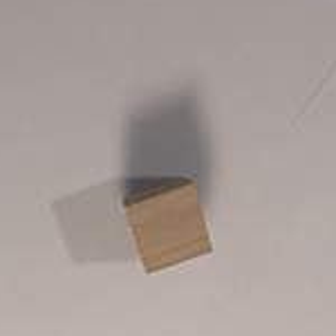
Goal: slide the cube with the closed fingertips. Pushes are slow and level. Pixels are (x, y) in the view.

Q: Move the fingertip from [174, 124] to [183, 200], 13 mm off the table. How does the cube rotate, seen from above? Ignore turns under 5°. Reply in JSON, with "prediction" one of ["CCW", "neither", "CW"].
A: {"prediction": "CW"}
